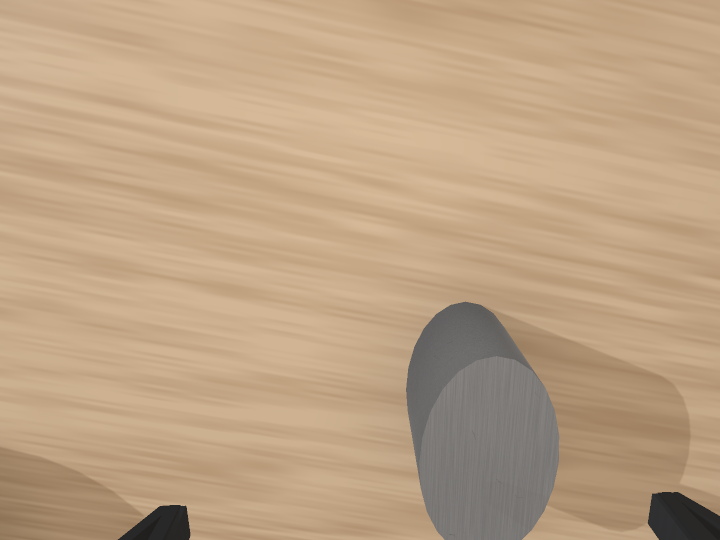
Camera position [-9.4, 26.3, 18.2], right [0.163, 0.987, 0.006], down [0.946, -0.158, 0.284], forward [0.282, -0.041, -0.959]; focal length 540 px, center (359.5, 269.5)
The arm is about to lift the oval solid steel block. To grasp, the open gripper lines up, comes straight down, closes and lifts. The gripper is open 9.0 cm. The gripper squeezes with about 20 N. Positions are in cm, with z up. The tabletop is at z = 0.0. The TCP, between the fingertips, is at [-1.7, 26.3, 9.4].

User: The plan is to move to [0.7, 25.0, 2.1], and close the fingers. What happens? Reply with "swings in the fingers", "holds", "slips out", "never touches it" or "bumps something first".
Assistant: bumps something first
